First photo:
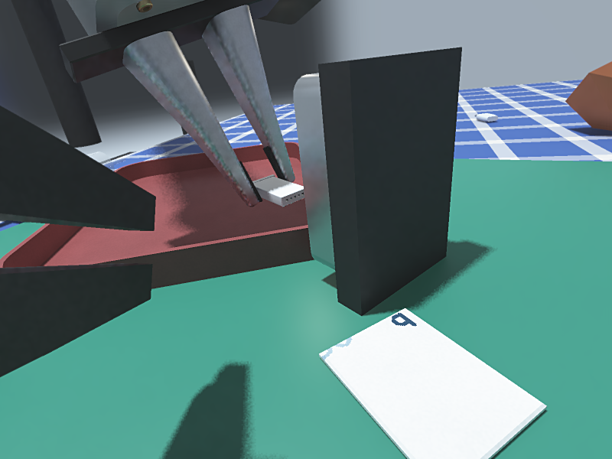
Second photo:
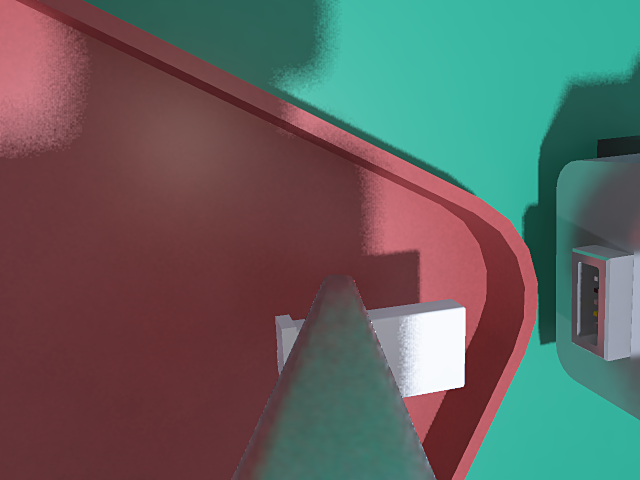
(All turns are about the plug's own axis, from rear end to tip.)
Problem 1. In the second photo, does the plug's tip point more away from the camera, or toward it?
Away
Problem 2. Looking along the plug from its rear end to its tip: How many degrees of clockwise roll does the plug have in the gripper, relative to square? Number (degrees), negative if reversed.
-11
